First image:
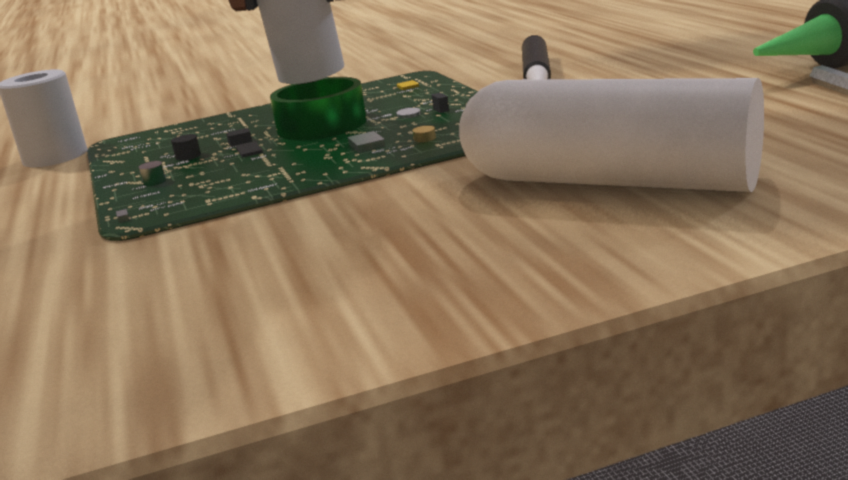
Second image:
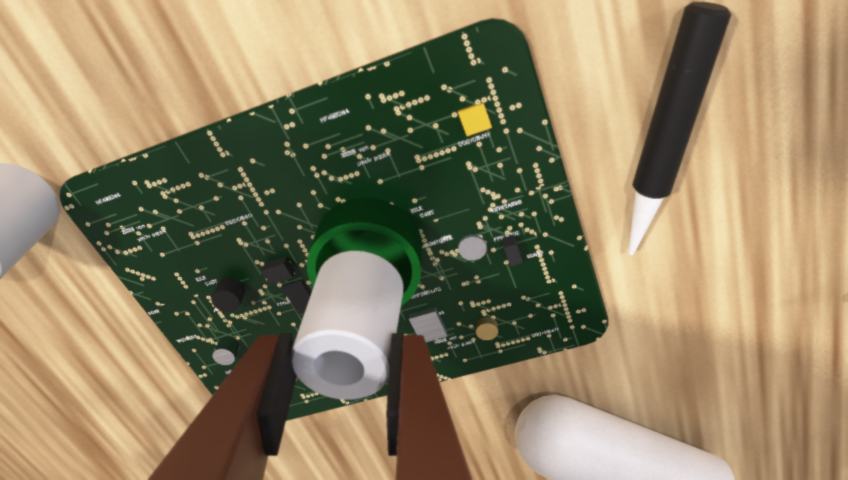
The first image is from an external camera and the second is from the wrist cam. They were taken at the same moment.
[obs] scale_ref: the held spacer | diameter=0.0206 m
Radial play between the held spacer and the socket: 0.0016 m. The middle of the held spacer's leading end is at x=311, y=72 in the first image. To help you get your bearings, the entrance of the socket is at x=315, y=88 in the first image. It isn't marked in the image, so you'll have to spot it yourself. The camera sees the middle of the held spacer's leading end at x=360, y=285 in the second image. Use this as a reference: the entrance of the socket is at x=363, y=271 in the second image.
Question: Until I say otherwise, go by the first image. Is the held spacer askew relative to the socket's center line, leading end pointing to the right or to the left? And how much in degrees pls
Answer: 4 degrees right
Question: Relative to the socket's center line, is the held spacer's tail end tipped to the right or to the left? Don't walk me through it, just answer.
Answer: left
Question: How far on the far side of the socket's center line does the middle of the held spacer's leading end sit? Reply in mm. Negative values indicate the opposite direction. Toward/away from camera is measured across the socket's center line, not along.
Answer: -0.3
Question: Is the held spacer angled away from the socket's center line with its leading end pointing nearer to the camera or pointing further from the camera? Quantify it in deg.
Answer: 3 degrees further
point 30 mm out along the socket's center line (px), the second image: x=348, y=357
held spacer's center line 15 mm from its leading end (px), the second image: x=349, y=329
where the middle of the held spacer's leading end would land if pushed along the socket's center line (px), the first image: x=314, y=89
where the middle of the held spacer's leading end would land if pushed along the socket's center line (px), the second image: x=362, y=272
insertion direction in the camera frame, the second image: [0.03, -0.55, 0.84]
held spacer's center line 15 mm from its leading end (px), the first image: x=299, y=23
